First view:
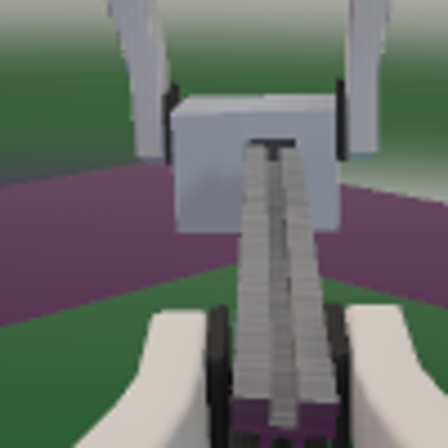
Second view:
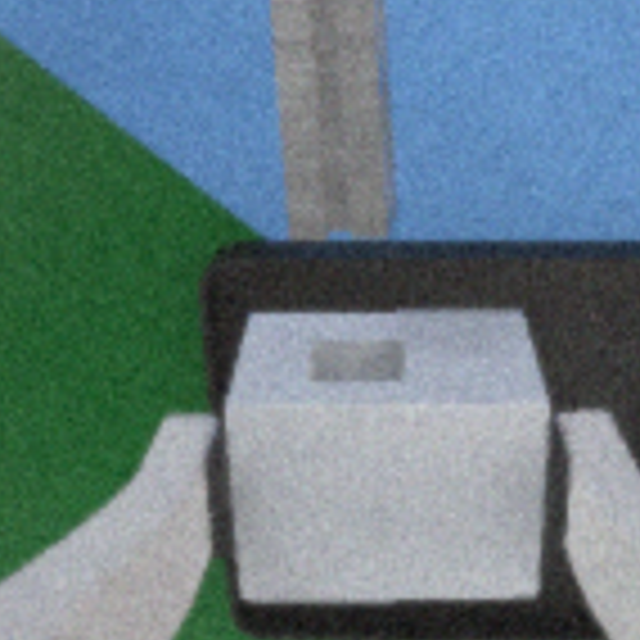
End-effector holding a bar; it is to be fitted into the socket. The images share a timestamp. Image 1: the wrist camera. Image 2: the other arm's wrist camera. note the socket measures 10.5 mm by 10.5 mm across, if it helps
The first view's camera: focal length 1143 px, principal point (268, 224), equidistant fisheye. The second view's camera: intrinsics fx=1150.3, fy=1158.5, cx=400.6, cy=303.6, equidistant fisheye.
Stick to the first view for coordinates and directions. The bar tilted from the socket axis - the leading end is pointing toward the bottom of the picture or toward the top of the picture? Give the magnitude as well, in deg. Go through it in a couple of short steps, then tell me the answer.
Leading end at (271, 173)
50 mm back along its center line: (274, 254)
If it were straight, that would be at (254, 241)
The difference has a component of 13.7 px toward the bottom of the picture
At about 6.68 px/mm, that's 13.7 / 6.68 = 2.1 mm
Its rear end leans asin(2.1 / 50) = 2° that way, so its leading end points toward the top of the picture
So: up, 2 degrees
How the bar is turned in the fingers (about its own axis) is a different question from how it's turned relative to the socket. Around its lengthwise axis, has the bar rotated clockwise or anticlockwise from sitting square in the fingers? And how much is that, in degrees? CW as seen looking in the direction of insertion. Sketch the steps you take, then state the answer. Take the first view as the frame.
Across its leading end, its midline runs from (244, 171) to (297, 175)
Square in the fingers, that would run from (244, 174) to (297, 172)
So it's rolled about 6° clockwise
So: clockwise, 6 degrees
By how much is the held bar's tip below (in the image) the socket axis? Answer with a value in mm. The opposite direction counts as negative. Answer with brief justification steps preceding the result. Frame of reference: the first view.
Leading end at (271, 173), socket at (270, 165)
Gap along the axis ≈ 15.9 mm
Pushed straight in, it lands at (275, 157)
Its miss has a component of 7.5 px toward the top of the picture
Scale that way ≈ 4.9 px/mm
Offset = 7.5 / 4.9 = 1.5 mm
So: -1.5
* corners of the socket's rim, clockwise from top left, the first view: (243, 140), (296, 138), (297, 190), (245, 191)
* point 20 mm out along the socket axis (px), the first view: (265, 185)
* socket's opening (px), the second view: (357, 359)
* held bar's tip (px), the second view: (345, 225)
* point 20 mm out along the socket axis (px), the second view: (353, 183)
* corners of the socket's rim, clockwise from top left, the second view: (312, 340), (404, 339), (405, 380), (306, 380)
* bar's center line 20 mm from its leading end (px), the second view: (331, 32)
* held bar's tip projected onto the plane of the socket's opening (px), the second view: (348, 365)
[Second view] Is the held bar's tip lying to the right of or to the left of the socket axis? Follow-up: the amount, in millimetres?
left, 0.9 mm
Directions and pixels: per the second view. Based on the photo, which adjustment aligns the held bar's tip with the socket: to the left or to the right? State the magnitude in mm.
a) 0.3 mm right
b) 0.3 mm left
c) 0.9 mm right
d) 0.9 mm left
c
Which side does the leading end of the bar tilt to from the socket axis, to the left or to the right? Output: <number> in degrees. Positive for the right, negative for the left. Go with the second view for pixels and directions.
+3
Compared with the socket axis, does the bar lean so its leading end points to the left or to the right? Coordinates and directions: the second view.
right
